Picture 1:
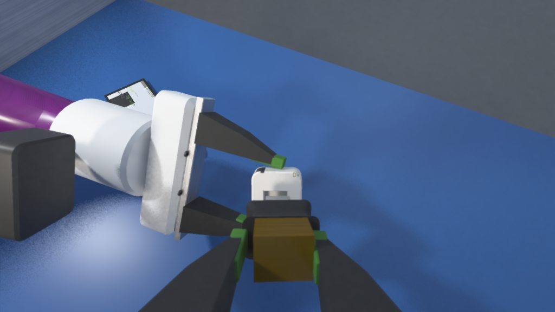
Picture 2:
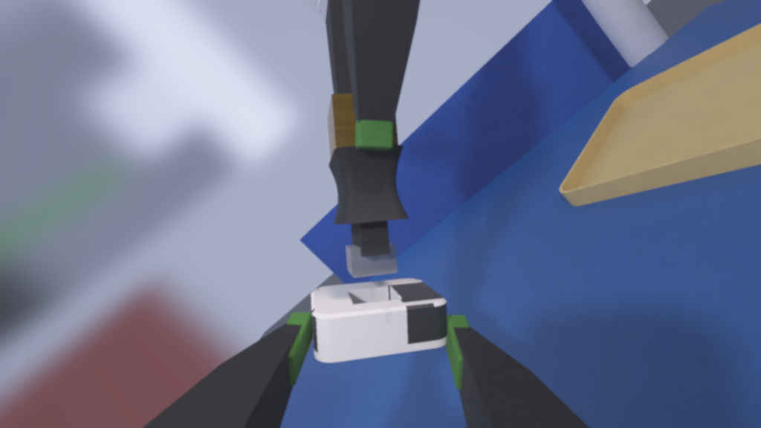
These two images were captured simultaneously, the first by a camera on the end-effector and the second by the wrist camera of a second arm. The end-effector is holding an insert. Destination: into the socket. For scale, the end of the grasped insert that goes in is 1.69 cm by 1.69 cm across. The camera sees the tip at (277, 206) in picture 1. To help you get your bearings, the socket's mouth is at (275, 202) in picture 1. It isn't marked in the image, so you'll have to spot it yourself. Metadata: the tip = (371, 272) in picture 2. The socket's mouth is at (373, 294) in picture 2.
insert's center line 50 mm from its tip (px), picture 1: (281, 242)
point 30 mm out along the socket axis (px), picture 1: (272, 220)
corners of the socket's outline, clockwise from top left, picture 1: (263, 190), (287, 191), (287, 214), (263, 213)
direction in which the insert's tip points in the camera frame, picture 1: [-0.05, -0.16, 0.99]
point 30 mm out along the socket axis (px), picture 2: (370, 217)
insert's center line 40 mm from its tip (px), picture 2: (363, 171)
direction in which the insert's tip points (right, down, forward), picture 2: [0.08, 1.00, -0.01]
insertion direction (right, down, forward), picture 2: [0.04, 1.00, 0.07]
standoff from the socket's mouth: 8.4 mm
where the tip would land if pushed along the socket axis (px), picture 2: (372, 293)
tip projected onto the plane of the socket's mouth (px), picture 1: (277, 202)
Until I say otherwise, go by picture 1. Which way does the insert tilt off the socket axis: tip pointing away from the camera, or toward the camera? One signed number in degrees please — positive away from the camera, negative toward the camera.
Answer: 2.0
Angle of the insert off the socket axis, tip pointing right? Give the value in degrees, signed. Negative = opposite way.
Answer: -4.9
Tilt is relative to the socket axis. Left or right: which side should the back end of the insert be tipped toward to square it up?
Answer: Left
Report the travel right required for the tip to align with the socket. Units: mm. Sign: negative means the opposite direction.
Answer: -1.9
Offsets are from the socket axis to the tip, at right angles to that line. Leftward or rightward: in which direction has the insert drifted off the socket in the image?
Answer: Rightward
